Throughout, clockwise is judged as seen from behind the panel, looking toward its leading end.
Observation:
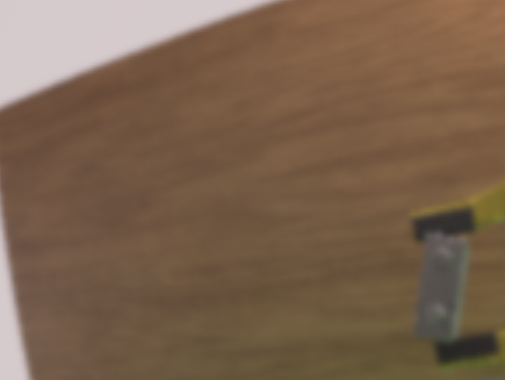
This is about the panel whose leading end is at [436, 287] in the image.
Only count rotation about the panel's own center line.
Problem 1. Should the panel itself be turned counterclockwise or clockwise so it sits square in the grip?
clockwise

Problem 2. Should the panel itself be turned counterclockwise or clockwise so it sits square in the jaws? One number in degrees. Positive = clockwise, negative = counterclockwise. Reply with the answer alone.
18.8
